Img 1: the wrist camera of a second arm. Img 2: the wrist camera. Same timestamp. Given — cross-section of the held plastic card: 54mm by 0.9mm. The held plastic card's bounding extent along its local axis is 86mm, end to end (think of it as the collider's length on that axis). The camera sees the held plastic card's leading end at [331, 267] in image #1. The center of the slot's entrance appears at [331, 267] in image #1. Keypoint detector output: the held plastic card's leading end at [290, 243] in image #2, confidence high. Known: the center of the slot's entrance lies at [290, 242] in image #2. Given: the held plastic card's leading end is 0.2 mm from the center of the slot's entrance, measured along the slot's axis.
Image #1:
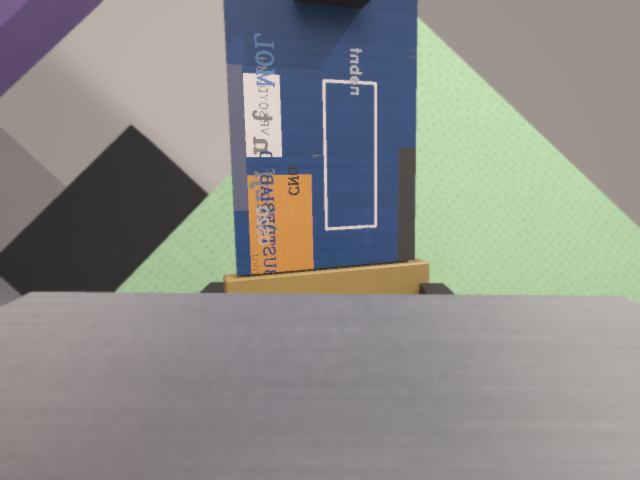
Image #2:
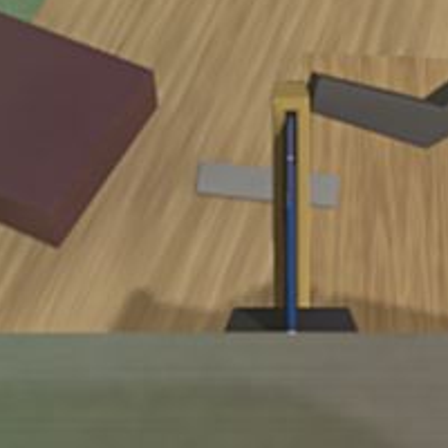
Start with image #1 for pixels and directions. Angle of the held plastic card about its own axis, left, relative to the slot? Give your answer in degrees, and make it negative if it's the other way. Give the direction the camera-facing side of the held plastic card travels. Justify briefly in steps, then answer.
Across its tip, its midline runs from [242, 275] to [410, 260]
Matched to the slot, that would run from [242, 275] to [410, 260]
So it's rolled about 0°
=> 0
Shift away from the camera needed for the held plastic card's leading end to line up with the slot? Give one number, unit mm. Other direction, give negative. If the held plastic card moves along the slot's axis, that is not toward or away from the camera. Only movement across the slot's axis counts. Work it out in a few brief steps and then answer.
Image #1: tip at [331, 267], slot at [331, 267]
Image #2: tip at [290, 243], slot at [290, 242]
Let g be the gap along the axis, d the offset away from image #1's camera, and s the offset to the right in image #1
s ≈ 0.0 mm
In image #1 it looks 0.1 mm out along the axis: 0.98 g + 0.22 d = 0.1
In image #2 it looks 0.0 mm across the axis (right is positive): -0.95 d + 0.32 s = 0.0
Solving: g = 0.1 mm, d = 0.0 mm
=> 0.0
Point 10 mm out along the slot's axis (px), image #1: [330, 233]
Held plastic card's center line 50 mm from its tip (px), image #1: [328, 88]
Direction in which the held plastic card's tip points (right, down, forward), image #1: [0.02, 0.99, 0.14]
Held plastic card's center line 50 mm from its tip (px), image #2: [291, 323]
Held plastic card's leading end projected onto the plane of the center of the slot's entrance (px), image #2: [290, 242]
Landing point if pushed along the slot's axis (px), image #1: [331, 267]
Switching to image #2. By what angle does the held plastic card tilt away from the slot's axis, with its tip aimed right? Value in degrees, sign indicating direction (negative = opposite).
0
